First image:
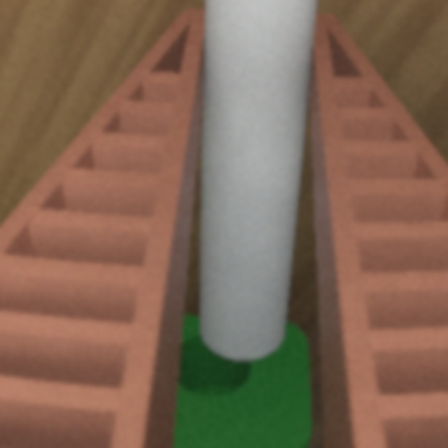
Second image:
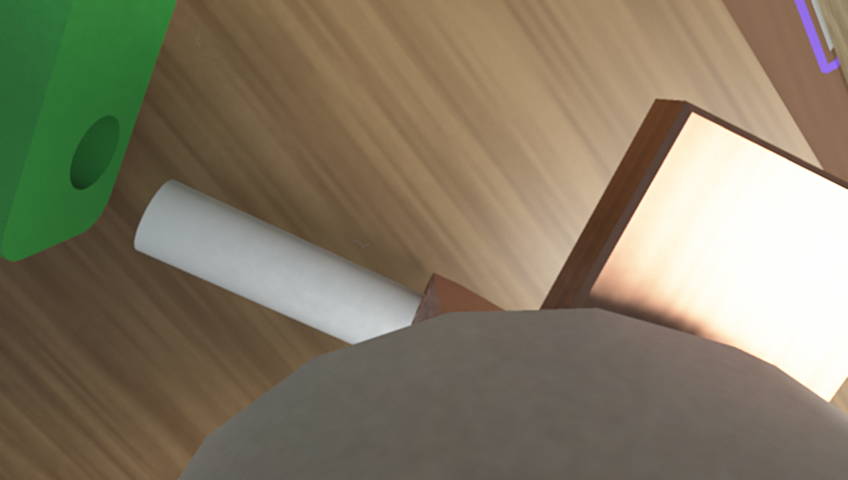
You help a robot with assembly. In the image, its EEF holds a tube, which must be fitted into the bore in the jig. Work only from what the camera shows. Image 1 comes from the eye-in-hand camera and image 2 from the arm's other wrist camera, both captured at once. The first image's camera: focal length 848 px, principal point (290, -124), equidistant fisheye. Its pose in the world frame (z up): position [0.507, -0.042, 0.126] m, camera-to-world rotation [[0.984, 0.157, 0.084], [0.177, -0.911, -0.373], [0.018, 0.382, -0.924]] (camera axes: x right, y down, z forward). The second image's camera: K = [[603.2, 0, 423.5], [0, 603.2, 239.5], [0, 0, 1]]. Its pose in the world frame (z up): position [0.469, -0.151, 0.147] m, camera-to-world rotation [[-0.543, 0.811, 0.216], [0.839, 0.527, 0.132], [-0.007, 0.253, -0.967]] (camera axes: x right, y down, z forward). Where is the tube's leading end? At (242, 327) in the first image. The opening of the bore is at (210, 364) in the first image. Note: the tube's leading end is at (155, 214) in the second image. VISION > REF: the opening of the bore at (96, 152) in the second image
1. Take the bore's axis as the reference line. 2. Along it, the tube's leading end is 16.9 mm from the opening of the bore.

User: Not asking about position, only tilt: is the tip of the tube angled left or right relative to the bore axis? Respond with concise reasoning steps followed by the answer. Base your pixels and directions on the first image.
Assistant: Tip at (242, 327)
50 mm back along its center line: (252, 142)
If it were straight, that would be at (244, 150)
The difference has a component of 8.6 px right
At about 5.93 px/mm, that's 8.6 / 5.93 = 1.5 mm
Its back end leans asin(1.5 / 50) = 2° that way, so its tip points left
Answer: left
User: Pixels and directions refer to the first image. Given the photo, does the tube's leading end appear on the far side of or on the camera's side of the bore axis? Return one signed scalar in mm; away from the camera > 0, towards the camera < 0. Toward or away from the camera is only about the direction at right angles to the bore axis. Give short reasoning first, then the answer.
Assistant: The first image: tip at (242, 327), bore at (210, 364)
The second image: tip at (155, 214), bore at (96, 152)
Let g be the gap along the axis, d the offset away from the first image's camera, and s the offset to the right in the first image
s ≈ 6.8 mm
In the first image it looks 7.6 mm out along the axis: 0.57 g + 0.82 d - 0.02 s = 7.6
In the second image it looks 15.7 mm out along the axis: 0.92 g + 0.37 d + 0.14 s = 15.7
Solving: g = 17.0 mm, d = -2.4 mm
Answer: -2.4
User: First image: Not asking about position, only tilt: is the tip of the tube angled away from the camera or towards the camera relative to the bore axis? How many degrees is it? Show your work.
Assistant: Tip at (242, 327)
50 mm back along its center line: (252, 142)
If it were straight, that would be at (244, 150)
The difference has a component of 7.7 px away from the camera
At about 3.81 px/mm, that's 7.7 / 3.81 = 2.0 mm
Its back end leans asin(2.0 / 50) = 2° that way, so its tip points towards the camera
Answer: 2° towards
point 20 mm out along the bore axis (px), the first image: (209, 311)
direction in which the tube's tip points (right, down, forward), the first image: [-0.07, 0.94, 0.34]
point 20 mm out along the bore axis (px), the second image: (182, 191)
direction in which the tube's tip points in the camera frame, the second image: [-0.89, -0.42, -0.15]
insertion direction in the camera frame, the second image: [-0.91, -0.41, -0.10]
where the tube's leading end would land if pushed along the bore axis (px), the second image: (82, 182)
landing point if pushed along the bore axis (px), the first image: (242, 372)
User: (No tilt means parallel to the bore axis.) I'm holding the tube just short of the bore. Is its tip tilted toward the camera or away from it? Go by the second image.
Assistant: Toward the camera.
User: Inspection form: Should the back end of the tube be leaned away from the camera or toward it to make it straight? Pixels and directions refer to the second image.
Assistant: The back end should be leaned 3° toward the camera.
